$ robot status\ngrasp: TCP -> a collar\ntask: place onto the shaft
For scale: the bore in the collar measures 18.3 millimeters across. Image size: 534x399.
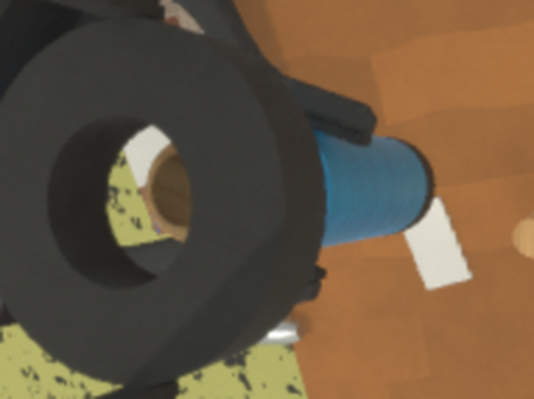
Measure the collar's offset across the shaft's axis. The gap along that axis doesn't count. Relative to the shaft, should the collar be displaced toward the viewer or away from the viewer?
Away from the viewer
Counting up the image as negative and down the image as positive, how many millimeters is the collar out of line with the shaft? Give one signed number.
+1 mm
